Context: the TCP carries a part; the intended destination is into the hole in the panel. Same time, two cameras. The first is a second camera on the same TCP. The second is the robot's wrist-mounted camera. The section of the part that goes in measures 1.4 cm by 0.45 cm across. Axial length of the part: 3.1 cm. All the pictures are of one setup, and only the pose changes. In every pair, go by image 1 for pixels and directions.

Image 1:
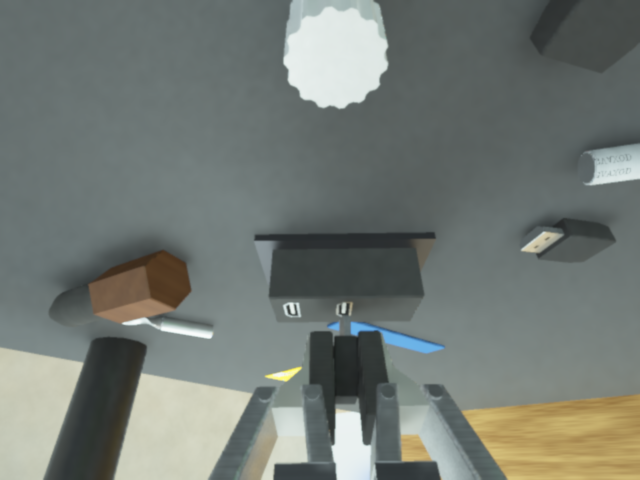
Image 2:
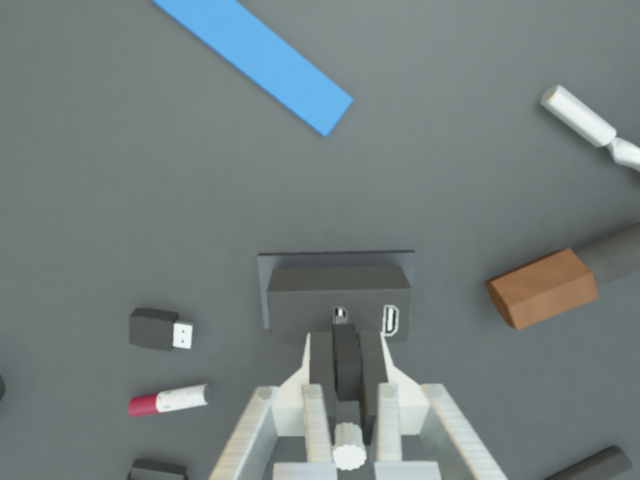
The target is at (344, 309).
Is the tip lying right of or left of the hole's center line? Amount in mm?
0 mm
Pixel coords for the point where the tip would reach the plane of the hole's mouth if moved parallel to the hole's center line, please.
(343, 309)
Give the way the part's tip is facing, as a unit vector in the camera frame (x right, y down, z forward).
[0.02, -0.83, 0.56]
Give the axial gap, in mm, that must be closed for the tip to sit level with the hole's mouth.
5 mm

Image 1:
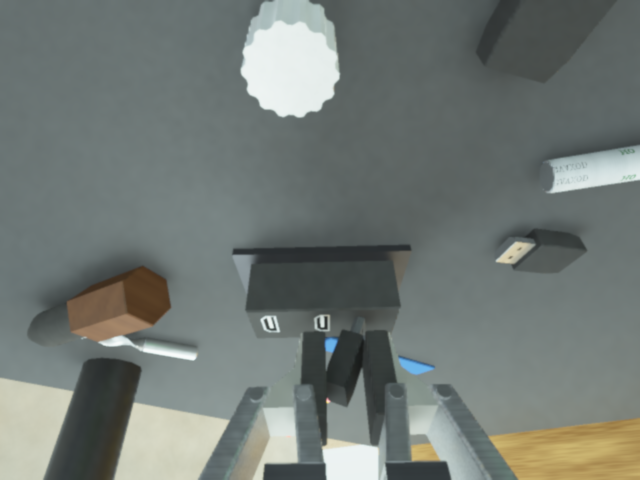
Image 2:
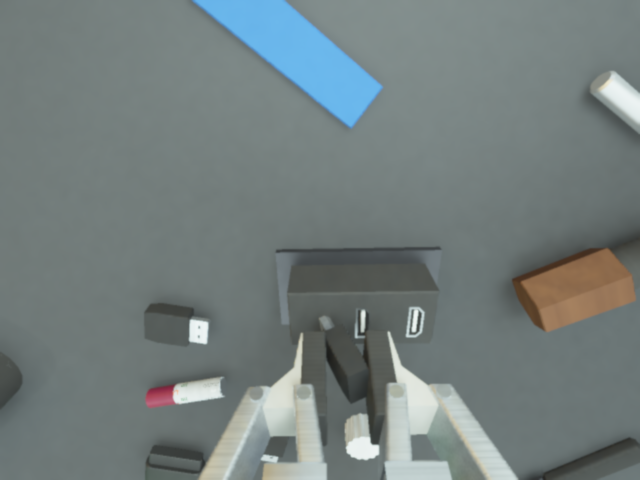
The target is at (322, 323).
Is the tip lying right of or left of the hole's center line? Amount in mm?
16 mm right
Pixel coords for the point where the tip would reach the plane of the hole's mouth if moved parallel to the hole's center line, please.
(360, 322)
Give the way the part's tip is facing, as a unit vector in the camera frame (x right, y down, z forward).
[0.37, -0.66, 0.65]
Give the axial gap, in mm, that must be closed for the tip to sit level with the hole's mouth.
2 mm

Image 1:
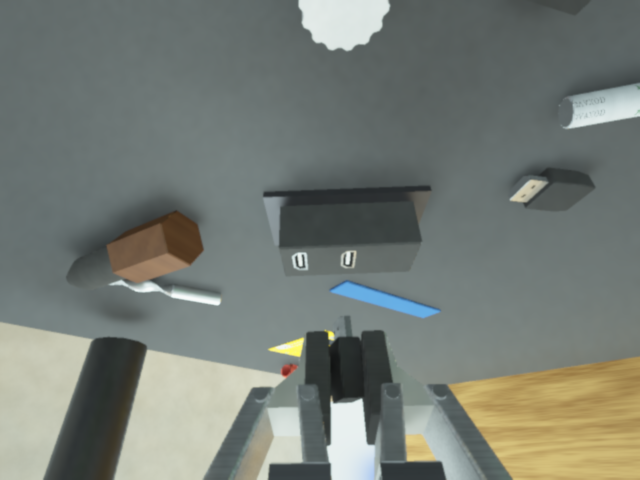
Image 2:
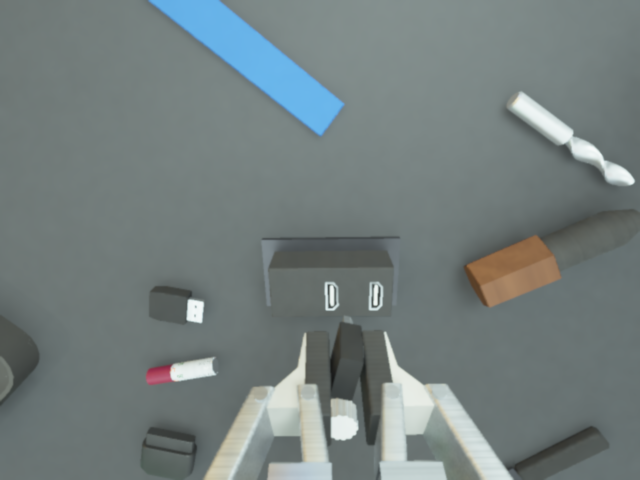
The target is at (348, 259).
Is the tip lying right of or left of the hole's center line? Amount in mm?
5 mm left
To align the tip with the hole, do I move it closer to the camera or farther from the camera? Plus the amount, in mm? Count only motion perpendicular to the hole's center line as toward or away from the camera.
1 mm farther
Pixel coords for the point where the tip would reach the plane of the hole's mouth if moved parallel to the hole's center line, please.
(336, 260)
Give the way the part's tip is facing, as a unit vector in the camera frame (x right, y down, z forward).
[-0.06, -0.86, 0.50]
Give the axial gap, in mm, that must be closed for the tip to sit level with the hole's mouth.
29 mm
